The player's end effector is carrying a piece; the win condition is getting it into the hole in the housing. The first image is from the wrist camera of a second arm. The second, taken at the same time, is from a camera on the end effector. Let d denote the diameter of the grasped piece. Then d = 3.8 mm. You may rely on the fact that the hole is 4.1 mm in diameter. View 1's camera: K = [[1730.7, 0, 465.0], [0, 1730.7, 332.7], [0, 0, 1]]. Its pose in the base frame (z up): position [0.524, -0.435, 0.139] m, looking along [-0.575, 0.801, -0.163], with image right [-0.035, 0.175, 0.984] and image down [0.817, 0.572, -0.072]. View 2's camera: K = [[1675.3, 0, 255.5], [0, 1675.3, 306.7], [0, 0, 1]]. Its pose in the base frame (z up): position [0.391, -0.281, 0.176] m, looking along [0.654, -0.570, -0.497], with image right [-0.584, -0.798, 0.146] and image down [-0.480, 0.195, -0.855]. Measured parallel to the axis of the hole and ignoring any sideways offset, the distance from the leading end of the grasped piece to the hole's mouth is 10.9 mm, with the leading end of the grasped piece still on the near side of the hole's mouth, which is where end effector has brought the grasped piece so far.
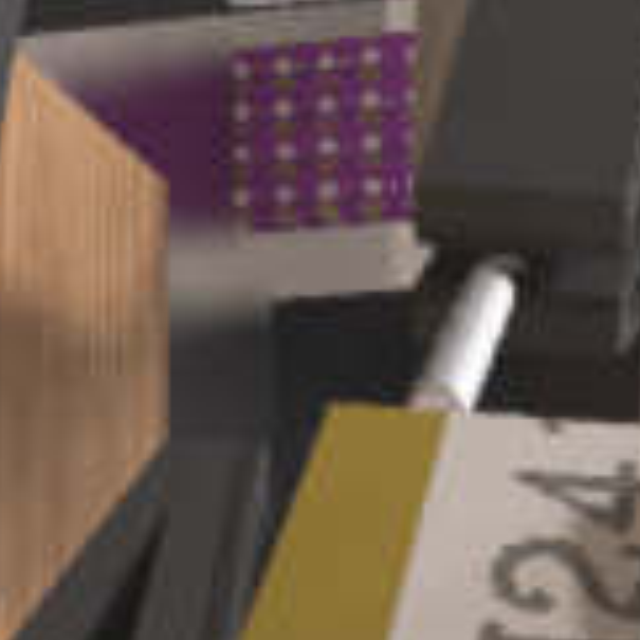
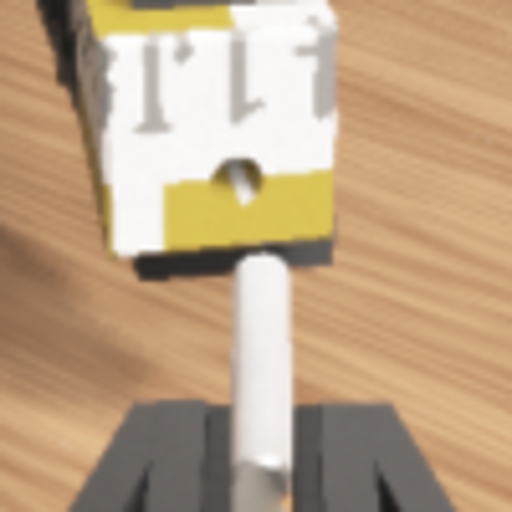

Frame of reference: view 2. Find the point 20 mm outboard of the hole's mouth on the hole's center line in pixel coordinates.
[289, 314]
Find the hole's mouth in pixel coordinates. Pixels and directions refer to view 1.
[445, 520]
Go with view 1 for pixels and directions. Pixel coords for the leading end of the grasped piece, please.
[435, 415]
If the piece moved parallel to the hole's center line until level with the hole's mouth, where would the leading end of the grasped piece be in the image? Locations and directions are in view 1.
[406, 519]
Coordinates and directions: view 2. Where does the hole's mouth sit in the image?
[237, 180]
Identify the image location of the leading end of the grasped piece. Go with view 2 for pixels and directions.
[261, 276]
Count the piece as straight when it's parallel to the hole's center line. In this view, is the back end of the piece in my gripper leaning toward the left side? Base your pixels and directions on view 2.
Yes
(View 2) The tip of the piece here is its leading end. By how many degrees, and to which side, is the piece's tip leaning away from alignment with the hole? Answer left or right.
10 degrees, right
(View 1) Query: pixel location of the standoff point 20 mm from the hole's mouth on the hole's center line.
[489, 342]
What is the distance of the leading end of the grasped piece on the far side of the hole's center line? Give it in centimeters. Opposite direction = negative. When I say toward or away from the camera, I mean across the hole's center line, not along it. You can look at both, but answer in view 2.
0.20
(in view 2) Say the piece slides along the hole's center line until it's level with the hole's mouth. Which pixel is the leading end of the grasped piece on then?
[235, 206]
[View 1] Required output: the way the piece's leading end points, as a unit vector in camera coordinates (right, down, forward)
[-0.14, 0.32, -0.94]
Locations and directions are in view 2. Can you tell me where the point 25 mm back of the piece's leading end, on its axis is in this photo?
[260, 487]
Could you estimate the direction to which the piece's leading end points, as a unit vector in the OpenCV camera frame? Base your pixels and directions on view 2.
[0.01, -0.49, 0.87]
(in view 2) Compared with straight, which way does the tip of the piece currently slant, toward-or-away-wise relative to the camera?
Away from the camera
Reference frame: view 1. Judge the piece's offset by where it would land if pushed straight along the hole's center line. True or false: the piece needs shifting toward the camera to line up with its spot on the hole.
True
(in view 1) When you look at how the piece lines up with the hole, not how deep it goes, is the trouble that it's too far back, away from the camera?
Yes
